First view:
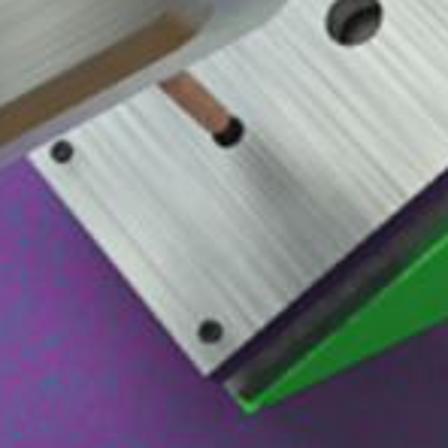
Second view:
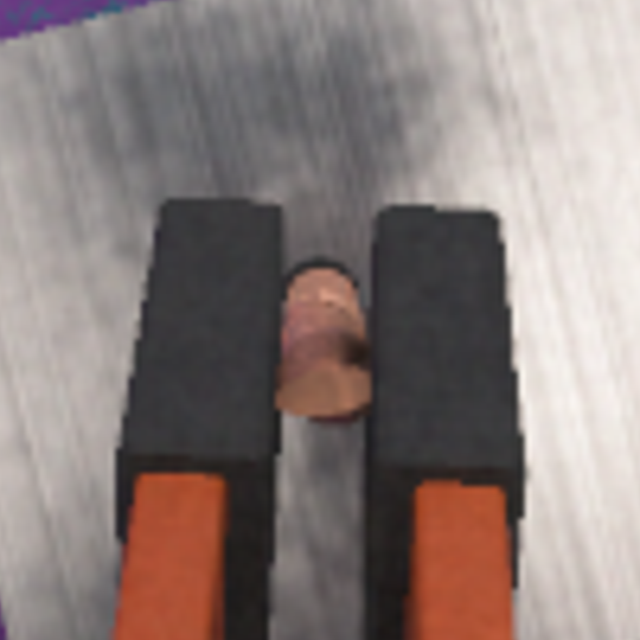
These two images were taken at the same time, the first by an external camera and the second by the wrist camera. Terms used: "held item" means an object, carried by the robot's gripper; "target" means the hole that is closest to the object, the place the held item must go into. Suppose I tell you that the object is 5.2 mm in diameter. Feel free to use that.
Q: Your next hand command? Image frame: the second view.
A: It's lined up and straight, so push it straight in.

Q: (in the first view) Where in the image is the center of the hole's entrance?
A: (228, 131)

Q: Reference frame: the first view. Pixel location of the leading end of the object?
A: (216, 120)

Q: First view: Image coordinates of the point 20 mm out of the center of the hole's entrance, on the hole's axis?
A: (186, 94)

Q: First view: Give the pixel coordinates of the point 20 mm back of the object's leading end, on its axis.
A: (175, 81)

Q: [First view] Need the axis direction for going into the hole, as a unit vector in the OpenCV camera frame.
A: [0.52, 0.25, 0.82]

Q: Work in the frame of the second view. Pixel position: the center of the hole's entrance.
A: (320, 296)

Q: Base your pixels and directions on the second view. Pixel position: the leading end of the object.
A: (321, 302)

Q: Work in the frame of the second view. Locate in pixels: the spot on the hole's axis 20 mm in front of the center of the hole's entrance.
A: (318, 317)

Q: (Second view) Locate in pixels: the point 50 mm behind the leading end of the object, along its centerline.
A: (325, 374)

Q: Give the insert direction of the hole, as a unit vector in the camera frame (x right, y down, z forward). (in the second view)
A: [0.02, -0.06, 1.00]

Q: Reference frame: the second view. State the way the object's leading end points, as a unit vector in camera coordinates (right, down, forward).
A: [0.01, -0.06, 1.00]

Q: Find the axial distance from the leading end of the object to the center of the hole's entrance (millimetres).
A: 6.3 mm

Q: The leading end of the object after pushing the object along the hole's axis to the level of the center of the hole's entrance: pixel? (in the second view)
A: (322, 296)

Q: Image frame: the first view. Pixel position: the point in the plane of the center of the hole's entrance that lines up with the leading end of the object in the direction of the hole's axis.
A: (228, 131)
